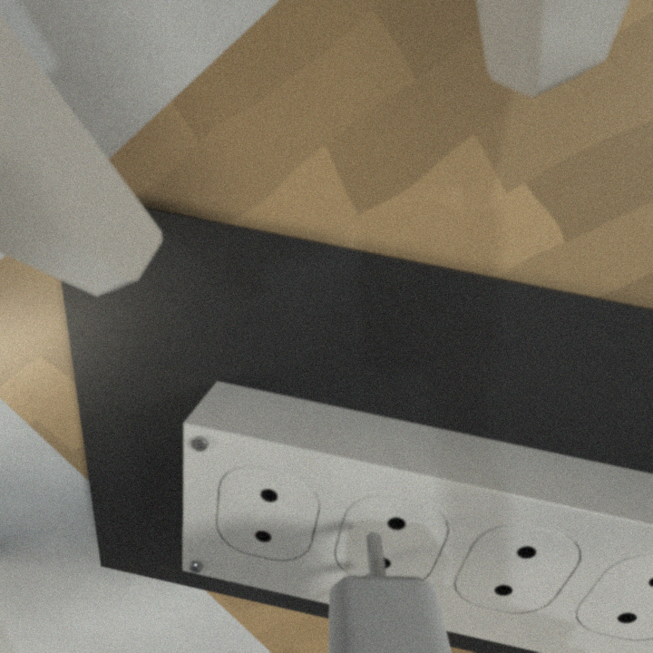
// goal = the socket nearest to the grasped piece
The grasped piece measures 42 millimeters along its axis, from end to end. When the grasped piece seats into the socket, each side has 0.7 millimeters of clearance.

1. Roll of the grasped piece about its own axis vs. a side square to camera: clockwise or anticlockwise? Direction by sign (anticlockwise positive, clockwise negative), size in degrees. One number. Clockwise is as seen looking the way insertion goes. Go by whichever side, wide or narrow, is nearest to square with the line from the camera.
-7.2

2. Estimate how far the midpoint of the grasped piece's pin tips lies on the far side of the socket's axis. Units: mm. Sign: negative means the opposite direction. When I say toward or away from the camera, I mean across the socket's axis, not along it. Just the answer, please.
-1.3

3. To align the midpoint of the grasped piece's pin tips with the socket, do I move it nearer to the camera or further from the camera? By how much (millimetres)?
further, 1.3 mm

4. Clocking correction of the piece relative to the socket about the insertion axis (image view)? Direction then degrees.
CW 9.3 deg

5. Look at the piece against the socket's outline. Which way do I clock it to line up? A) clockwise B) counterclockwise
A

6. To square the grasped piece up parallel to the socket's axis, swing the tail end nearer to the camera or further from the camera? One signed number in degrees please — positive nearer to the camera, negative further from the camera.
1.5

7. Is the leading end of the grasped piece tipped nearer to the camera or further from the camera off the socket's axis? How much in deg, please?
nearer, 1.5 deg

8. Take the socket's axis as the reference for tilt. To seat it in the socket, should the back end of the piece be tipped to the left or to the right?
left
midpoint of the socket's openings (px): [389, 544]
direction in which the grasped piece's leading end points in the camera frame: [0.00, -0.40, 0.92]
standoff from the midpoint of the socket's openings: 5.5 mm
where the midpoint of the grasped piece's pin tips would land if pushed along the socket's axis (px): [371, 540]
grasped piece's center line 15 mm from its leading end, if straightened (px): [371, 612]
